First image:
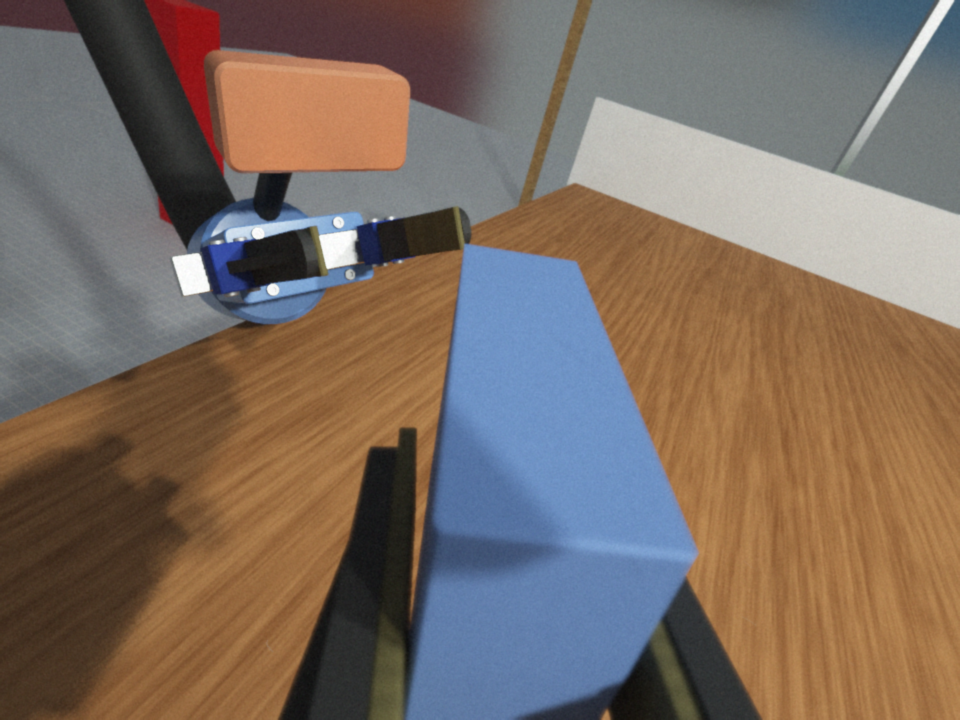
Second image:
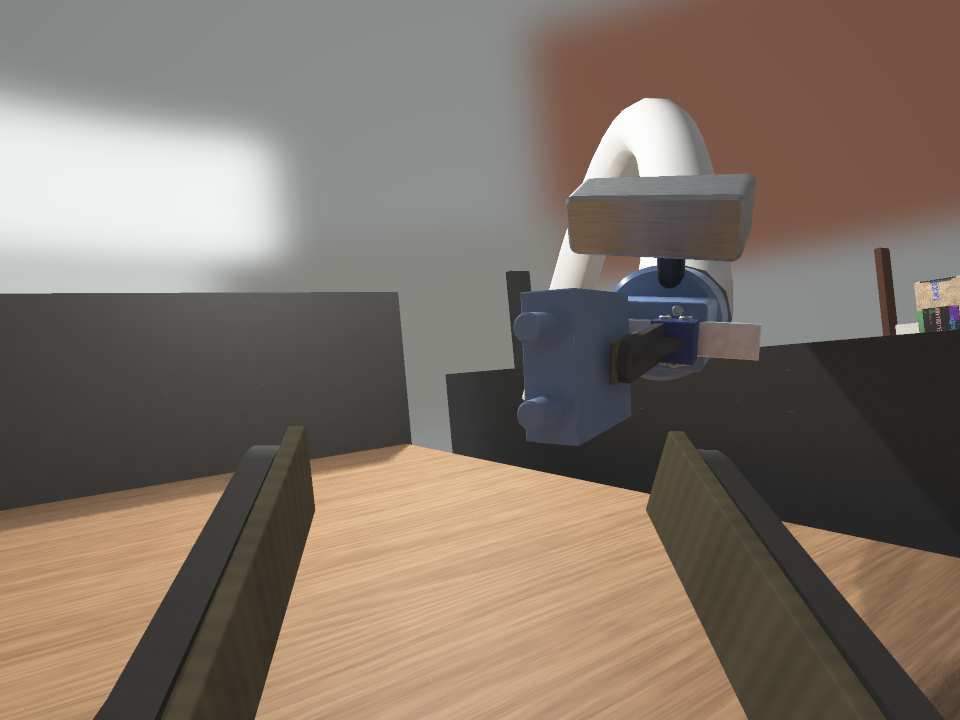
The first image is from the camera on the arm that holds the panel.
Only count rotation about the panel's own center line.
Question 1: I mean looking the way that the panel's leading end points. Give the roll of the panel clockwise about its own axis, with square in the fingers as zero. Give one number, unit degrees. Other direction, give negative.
5
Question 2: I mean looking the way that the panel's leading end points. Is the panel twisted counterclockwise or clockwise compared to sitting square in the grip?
clockwise
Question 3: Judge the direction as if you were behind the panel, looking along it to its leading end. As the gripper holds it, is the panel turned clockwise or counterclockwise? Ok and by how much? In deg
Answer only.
clockwise, 5°
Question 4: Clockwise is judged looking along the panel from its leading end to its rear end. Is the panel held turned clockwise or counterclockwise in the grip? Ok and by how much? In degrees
counterclockwise, 5°
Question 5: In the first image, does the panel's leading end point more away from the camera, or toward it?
away
